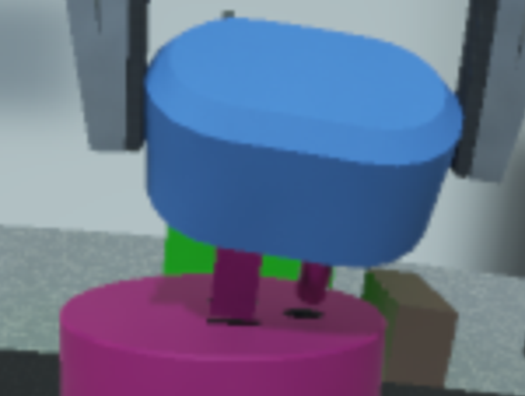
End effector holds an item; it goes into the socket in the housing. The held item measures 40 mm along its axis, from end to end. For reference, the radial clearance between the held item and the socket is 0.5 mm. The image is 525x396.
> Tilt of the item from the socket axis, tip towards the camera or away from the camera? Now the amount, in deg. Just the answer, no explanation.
37° away
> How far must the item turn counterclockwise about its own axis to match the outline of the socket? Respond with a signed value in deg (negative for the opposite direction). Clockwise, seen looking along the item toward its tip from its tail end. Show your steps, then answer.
Across its tip, its midline runs from (217,279) to (325,296)
Matched to the socket, that would run from (216,283) to (325,292)
So it's rolled about 6° clockwise
Answer: 6
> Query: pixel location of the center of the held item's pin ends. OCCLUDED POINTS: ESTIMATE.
(271,287)
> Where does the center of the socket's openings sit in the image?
(266,312)
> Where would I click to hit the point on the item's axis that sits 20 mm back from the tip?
(288,191)
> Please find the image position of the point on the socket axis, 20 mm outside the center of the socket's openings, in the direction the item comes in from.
(270,183)
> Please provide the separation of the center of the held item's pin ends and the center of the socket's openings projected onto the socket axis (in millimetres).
4.8
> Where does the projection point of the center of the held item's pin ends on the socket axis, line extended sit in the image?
(267,282)
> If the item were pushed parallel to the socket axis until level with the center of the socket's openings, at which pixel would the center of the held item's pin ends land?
(270,319)
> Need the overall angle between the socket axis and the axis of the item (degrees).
37
